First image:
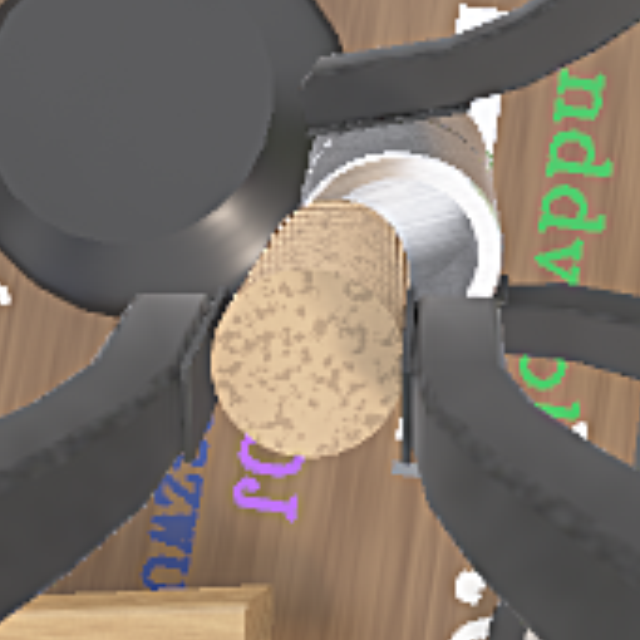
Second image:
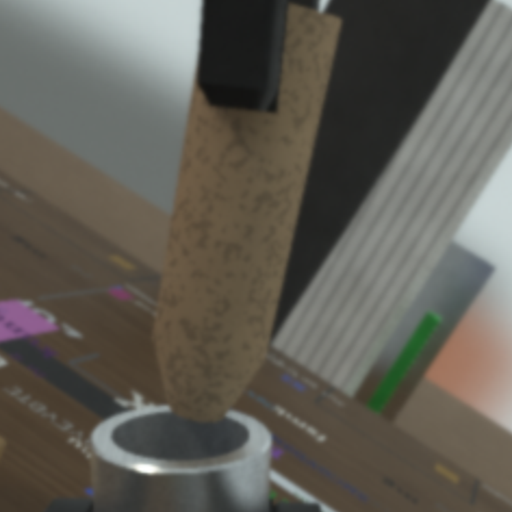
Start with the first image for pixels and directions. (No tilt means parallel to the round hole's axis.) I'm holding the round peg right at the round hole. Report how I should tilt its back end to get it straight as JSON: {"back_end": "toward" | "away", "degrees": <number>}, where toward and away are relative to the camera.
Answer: {"back_end": "away", "degrees": 11}
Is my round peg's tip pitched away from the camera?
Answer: Yes.
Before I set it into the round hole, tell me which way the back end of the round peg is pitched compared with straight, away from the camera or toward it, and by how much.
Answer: Toward the camera by 11°
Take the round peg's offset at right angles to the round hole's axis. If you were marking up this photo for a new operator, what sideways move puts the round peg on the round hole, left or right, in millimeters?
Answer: Right, 6 mm
